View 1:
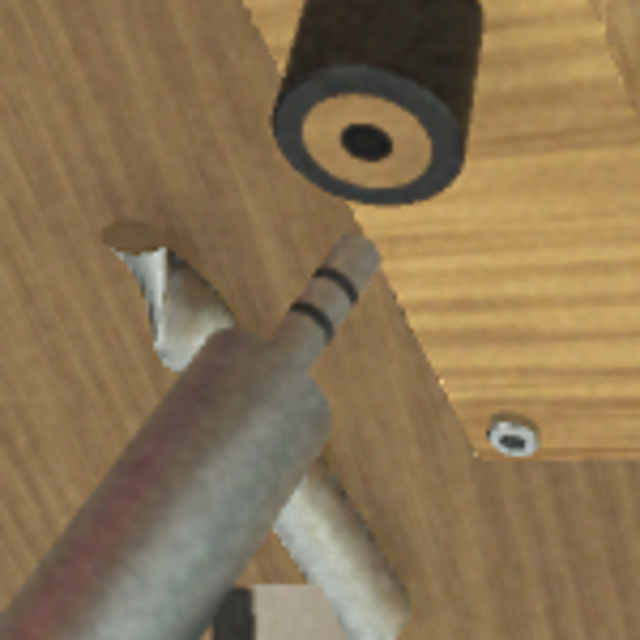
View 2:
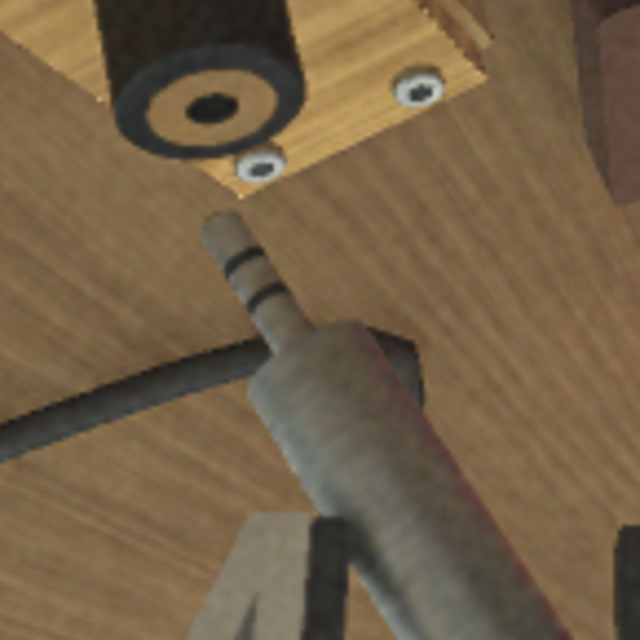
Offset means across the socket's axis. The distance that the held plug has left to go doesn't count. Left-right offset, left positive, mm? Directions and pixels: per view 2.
1.4 mm
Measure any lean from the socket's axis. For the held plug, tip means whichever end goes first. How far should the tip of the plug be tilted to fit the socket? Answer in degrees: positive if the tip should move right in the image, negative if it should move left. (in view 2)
+18.4°
